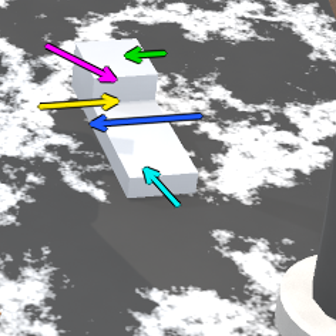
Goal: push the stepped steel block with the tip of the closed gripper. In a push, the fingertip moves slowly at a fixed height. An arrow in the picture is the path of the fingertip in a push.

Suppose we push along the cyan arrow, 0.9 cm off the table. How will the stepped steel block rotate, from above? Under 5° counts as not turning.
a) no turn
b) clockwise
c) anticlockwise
a
